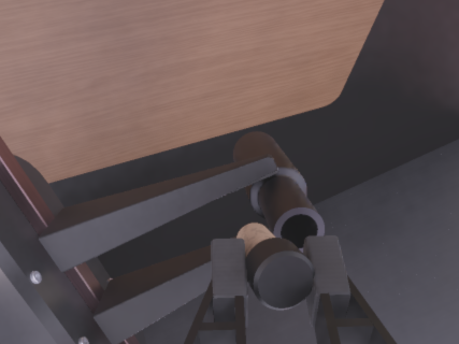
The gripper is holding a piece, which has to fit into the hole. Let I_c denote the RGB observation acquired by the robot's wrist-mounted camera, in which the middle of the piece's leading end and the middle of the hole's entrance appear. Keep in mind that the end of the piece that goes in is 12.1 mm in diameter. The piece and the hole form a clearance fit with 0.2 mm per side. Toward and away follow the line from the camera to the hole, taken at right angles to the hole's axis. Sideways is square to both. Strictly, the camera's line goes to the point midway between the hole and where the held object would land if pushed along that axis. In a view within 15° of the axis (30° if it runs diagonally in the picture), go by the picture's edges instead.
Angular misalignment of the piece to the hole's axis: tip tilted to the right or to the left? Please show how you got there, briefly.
Tip at (253, 239)
30 mm back along its center line: (282, 277)
If it were straight, that would be at (269, 286)
The difference has a component of 15.4 px to the right
At about 3.75 px/mm, that's 15.4 / 3.75 = 4.1 mm
Its rear end leans asin(4.1 / 30) = 8° that way, so its tip points to the left
So: left

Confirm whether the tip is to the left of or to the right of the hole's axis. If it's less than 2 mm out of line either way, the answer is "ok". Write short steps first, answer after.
Tip at (253, 239), hole at (299, 231)
Gap along the axis ≈ 3.0 mm
Pushed straight in, it lands at (251, 235)
Its miss has a component of 44.9 px to the left
Scale that way ≈ 3.05 px/mm
Offset = 44.9 / 3.05 = 14.7 mm
So: left

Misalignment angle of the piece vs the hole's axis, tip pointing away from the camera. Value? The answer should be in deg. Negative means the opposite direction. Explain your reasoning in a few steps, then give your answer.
Tip at (253, 239)
30 mm back along its center line: (282, 277)
If it were straight, that would be at (269, 286)
The difference has a component of 2.2 px nearer to the camera
At about 3.24 px/mm, that's 2.2 / 3.24 = 0.7 mm
Its rear end leans asin(0.7 / 30) = 1° that way, so its tip points further from the camera
So: 1
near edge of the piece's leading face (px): (246, 224)
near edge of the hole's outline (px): (292, 215)
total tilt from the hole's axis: 8 deg
